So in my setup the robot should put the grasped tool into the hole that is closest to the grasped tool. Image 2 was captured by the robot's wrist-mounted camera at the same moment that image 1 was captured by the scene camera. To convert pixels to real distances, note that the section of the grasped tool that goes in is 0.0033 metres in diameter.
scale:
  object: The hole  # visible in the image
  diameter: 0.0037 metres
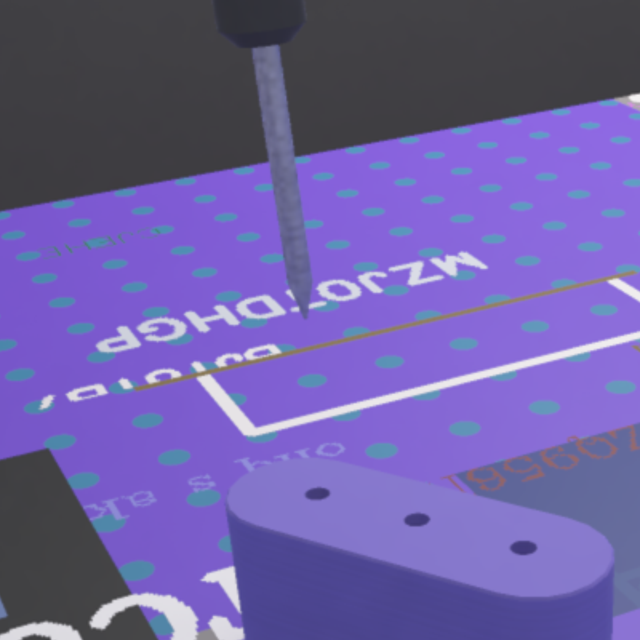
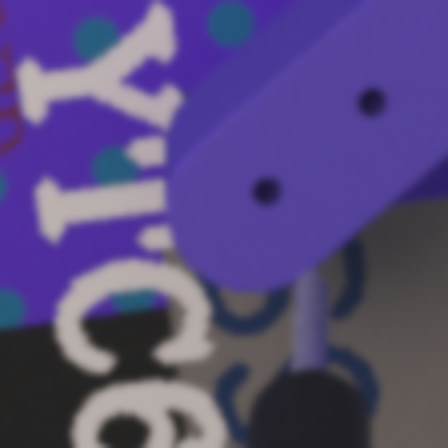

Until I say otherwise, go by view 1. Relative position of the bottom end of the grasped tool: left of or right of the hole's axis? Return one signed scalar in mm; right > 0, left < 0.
0.8
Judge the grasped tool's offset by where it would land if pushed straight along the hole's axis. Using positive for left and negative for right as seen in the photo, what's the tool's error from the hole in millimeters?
-0.8 mm
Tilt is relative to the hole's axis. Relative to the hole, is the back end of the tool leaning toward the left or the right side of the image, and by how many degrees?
Toward the left side, 2.7 degrees
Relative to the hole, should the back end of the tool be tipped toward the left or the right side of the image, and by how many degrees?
Toward the right side, 2.7 degrees
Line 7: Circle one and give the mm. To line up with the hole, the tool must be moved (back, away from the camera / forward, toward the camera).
Back, away from the camera, 2.9 mm
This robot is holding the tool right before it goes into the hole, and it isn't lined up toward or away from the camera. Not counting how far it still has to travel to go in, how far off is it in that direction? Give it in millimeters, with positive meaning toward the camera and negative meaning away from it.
+2.9 mm
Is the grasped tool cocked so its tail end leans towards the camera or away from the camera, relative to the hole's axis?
away
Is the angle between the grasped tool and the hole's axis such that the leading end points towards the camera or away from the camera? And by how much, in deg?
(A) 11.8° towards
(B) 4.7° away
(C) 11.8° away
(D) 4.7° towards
D
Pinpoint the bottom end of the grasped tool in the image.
(305, 318)
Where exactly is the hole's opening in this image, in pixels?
(317, 493)
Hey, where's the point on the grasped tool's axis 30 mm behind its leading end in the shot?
(270, 83)
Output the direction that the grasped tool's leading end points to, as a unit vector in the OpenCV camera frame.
[0.10, 0.87, 0.48]
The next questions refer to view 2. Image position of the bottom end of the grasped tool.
(312, 269)
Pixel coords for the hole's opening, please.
(267, 191)
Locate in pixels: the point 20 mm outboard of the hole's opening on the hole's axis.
(278, 246)
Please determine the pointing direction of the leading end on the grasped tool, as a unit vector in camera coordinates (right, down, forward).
[0.00, -0.26, 0.97]
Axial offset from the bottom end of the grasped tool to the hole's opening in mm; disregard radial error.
28.2 mm
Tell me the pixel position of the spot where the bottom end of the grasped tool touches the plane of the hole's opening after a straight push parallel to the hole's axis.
(292, 190)
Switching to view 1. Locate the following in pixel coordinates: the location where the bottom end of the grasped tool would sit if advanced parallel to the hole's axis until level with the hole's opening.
(324, 503)
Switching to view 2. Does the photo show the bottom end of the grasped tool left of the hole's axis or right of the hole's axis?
right
